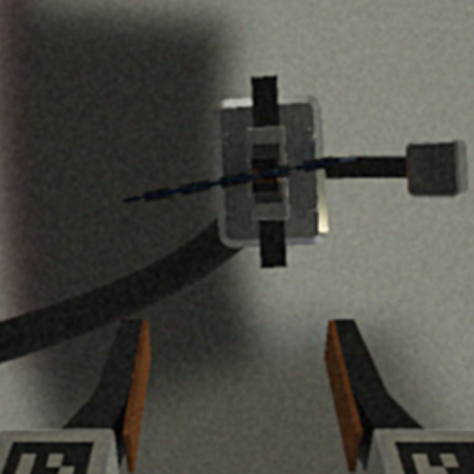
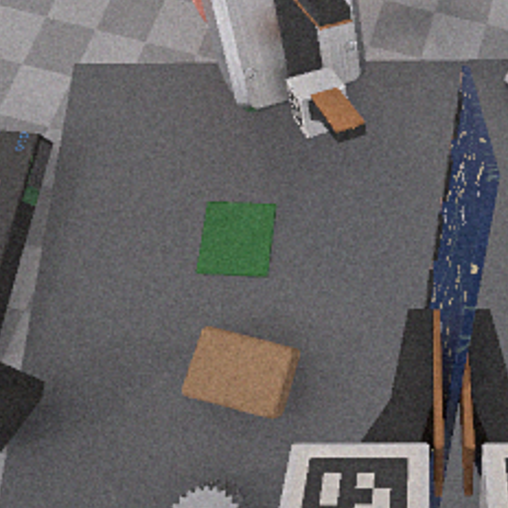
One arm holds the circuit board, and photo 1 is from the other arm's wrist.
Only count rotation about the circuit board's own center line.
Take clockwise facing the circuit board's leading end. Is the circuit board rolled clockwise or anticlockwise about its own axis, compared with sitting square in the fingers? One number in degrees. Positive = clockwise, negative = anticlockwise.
-8.0
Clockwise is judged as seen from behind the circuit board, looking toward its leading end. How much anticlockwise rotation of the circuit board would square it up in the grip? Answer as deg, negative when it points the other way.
+8.0
